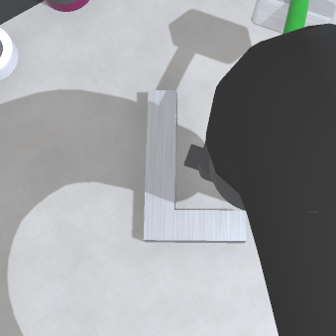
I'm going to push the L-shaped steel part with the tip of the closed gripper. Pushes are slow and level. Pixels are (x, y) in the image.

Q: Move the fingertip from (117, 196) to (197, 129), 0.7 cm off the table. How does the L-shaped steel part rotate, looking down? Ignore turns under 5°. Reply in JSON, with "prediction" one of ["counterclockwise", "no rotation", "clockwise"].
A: {"prediction": "clockwise"}
